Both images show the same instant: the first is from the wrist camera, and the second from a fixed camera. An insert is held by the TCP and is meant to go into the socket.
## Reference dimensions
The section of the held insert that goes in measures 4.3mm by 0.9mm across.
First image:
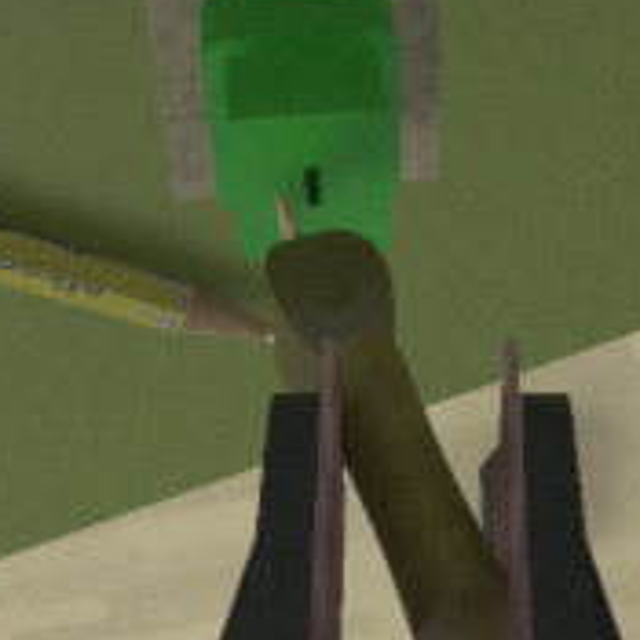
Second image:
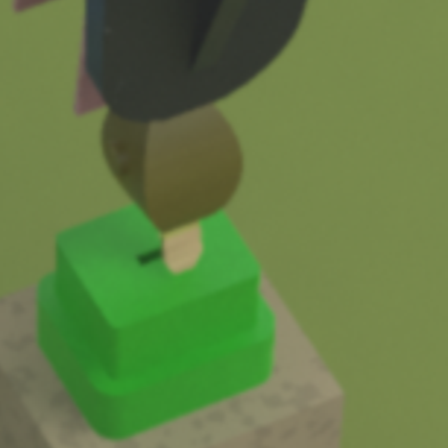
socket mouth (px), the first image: (312, 187)
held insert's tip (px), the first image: (278, 202)
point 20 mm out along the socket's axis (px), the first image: (331, 344)
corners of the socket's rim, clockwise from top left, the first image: (305, 169), (318, 168), (320, 205), (307, 206)
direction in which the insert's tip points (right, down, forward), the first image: [-0.34, -0.70, 0.63]
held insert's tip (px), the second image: (183, 269)
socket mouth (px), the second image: (158, 253)
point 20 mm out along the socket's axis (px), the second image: (162, 131)
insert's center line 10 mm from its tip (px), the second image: (176, 196)
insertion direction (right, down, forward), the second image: [-0.05, 0.60, 0.80]
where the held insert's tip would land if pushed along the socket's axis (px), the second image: (183, 270)
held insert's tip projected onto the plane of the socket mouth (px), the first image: (278, 201)

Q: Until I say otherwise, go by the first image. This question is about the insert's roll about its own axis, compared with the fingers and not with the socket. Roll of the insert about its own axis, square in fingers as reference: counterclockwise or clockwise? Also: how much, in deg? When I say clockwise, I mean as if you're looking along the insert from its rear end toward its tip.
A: 0 deg

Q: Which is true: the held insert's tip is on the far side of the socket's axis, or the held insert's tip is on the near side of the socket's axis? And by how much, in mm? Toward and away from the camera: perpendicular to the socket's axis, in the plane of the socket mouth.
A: 1.3 mm to the far side

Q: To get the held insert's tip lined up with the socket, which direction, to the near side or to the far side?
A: near side

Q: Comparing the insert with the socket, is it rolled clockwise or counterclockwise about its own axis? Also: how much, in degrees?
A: 0 deg
